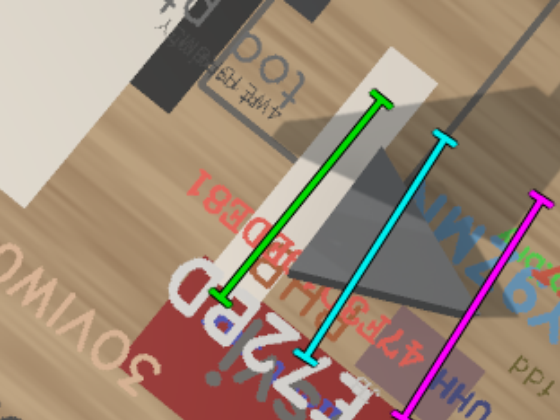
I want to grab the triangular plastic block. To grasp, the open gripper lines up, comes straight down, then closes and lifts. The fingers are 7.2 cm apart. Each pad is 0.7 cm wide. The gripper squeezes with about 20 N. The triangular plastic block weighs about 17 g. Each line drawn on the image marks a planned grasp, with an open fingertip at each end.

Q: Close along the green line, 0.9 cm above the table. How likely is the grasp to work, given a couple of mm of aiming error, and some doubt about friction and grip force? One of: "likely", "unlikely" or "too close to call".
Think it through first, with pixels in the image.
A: Open fingertips: (220, 297) and (381, 99)
Way in: clear.
Between the pads: nothing. They close 0.5 cm to the side of it.
Answer: unlikely
